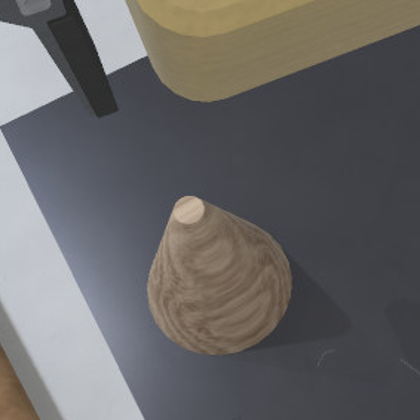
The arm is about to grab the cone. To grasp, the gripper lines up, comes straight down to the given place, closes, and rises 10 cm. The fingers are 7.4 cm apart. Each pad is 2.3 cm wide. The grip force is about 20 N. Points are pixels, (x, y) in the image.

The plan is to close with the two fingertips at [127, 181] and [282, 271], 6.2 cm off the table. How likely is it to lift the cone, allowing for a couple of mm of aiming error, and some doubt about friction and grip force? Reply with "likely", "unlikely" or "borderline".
likely
